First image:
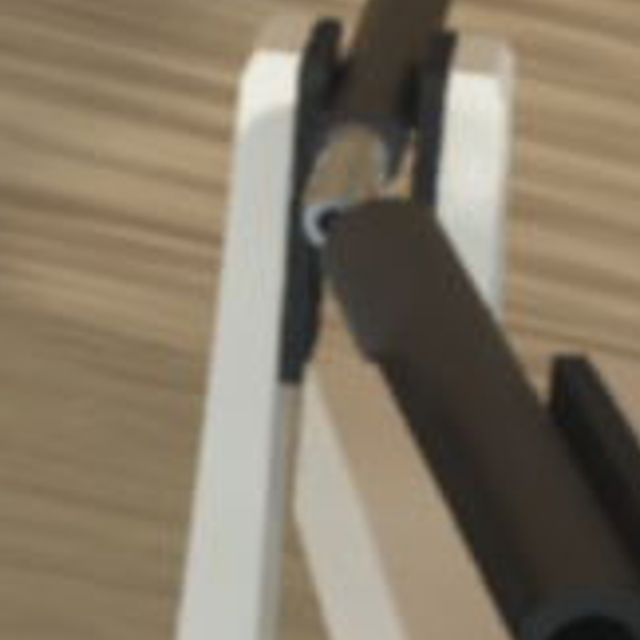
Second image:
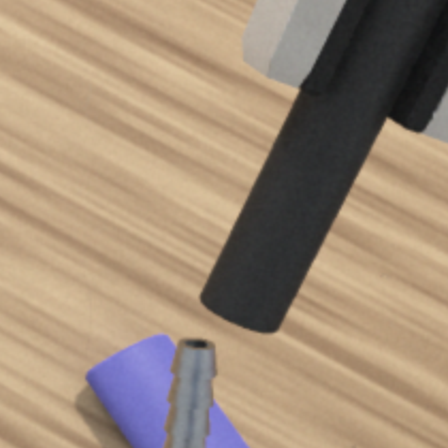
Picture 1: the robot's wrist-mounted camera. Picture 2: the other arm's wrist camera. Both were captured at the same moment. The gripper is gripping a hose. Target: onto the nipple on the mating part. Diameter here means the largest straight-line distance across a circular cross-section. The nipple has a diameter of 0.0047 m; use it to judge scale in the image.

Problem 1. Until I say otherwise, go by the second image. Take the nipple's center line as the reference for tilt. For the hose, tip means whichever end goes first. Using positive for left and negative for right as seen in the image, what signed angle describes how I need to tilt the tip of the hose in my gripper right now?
-19°
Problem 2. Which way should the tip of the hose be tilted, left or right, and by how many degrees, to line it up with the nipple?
Right, 19 degrees
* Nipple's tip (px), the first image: (332, 223)
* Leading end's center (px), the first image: (383, 251)
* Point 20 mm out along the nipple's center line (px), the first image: (288, 350)
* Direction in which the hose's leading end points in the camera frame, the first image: [0.01, -0.36, 0.93]
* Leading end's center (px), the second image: (237, 315)
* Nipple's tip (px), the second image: (196, 343)
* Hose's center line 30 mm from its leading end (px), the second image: (381, 27)
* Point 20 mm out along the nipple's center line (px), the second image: (218, 146)
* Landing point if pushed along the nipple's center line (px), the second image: (233, 344)
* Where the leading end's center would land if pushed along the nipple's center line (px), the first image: (388, 233)
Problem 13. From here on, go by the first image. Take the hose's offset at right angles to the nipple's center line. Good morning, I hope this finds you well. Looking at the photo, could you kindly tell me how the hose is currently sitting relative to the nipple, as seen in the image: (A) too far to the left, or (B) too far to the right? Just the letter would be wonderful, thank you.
B
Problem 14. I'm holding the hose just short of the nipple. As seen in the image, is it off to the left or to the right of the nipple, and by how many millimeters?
To the right, 3.6 mm
